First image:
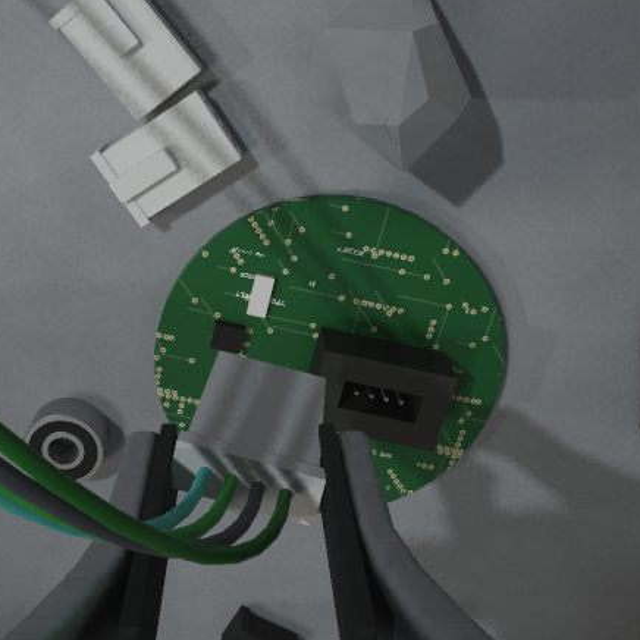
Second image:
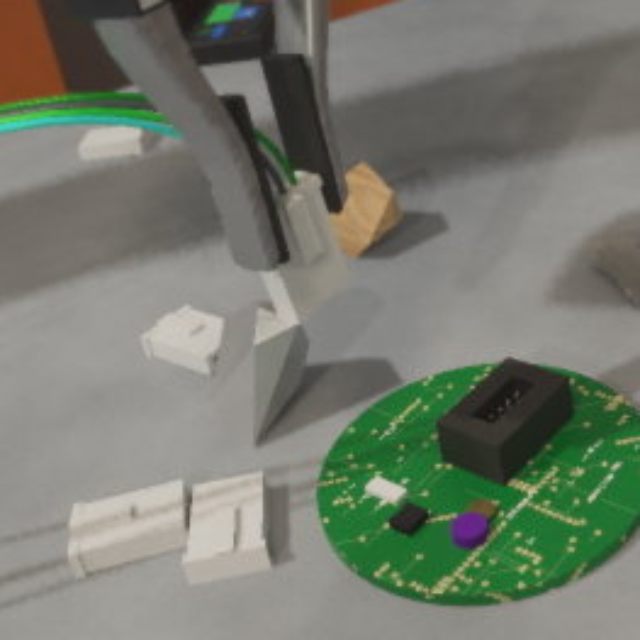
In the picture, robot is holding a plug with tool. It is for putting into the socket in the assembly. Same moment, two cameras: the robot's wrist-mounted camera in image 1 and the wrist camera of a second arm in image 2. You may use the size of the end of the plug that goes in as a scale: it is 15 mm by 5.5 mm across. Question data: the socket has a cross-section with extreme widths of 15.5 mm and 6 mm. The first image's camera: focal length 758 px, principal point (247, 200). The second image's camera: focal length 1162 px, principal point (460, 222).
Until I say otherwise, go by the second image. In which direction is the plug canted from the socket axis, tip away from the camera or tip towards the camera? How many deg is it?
away, 5°

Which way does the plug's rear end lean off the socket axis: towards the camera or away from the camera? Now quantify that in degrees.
towards, 5°

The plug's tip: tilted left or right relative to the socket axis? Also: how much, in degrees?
right, 6°

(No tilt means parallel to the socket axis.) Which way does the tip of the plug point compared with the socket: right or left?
Right

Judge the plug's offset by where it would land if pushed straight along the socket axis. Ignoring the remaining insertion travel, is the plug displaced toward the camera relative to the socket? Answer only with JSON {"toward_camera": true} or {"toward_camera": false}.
{"toward_camera": true}

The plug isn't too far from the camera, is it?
No, it isn't.

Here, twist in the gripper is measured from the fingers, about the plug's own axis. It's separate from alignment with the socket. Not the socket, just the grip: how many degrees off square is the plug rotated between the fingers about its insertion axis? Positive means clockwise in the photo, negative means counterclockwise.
12°

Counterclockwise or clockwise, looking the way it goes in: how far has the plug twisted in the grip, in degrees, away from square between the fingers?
clockwise, 12 degrees
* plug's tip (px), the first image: (268, 380)
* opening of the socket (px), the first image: (380, 402)
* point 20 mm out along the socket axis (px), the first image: (399, 466)
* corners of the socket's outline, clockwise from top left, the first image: (345, 380), (423, 396), (414, 423), (337, 407)
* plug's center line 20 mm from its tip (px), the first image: (249, 464)
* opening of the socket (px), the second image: (503, 399)
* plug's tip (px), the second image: (315, 298)
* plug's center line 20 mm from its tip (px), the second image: (283, 213)
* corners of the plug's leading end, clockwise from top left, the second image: (279, 319), (330, 272), (351, 278), (300, 326)
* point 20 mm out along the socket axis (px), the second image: (491, 320)
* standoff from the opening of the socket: 35.8 mm
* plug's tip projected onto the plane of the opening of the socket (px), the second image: (350, 445)
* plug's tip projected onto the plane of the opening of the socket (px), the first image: (265, 281)
